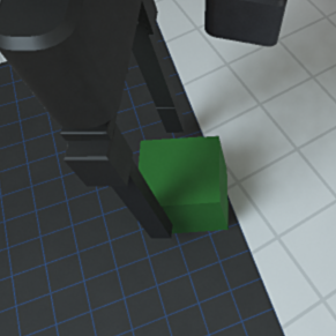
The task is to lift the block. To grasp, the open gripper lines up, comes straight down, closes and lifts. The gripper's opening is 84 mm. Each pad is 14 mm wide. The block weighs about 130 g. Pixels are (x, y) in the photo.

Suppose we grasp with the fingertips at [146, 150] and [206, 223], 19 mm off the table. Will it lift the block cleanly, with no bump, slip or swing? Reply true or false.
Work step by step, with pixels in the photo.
Way in: a finger hits the block at [208, 201].
Answer: false
